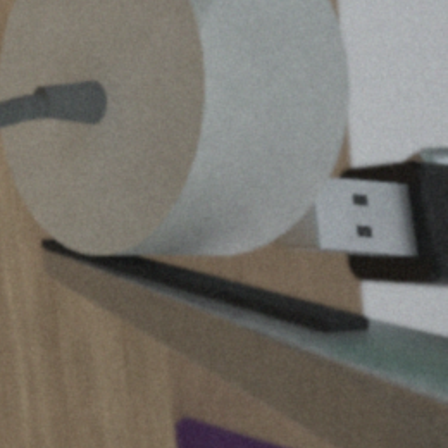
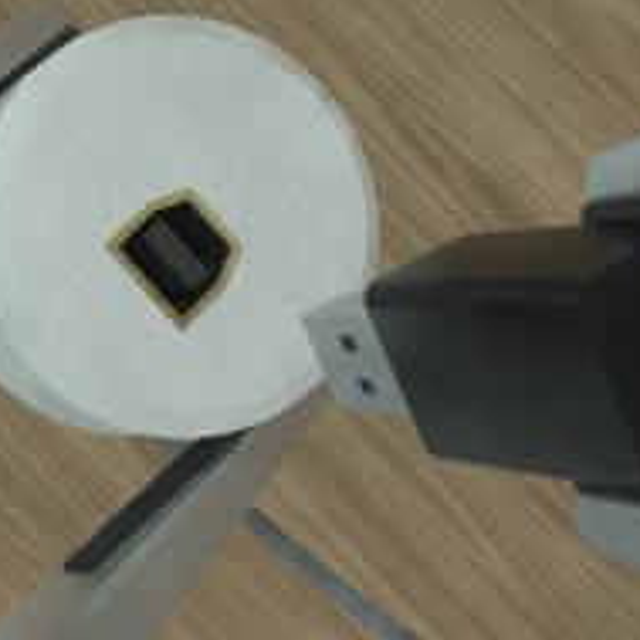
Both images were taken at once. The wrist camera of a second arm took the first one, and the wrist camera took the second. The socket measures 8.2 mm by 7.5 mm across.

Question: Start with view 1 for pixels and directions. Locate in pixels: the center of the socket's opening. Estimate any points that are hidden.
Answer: (230, 104)
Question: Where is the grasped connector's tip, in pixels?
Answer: (285, 213)
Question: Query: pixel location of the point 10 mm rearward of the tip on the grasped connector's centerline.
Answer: (366, 220)
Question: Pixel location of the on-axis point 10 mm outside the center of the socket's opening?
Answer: (314, 105)
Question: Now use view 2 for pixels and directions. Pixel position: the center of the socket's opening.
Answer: (179, 252)
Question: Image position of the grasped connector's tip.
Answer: (355, 342)
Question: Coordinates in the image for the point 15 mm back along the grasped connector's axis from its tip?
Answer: (477, 347)
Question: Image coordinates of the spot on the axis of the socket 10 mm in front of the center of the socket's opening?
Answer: (230, 239)
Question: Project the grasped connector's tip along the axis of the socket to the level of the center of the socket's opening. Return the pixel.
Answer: (297, 347)
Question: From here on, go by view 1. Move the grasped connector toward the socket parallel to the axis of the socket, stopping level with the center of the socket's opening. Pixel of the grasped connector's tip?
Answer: (206, 213)
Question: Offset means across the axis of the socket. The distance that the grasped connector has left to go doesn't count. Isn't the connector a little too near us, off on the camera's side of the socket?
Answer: No
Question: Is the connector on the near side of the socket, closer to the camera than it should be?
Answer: No
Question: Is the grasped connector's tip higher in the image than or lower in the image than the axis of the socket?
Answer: lower
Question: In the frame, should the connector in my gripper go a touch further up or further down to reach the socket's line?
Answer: up
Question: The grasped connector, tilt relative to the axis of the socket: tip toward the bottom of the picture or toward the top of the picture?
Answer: up
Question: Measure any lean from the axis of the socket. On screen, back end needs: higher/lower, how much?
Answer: Higher, 5°
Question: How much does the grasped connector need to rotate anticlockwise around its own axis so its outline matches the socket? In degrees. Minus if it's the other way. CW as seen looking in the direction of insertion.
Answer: 18
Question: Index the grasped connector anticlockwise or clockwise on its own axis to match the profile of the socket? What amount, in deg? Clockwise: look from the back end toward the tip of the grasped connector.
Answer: 18° anticlockwise
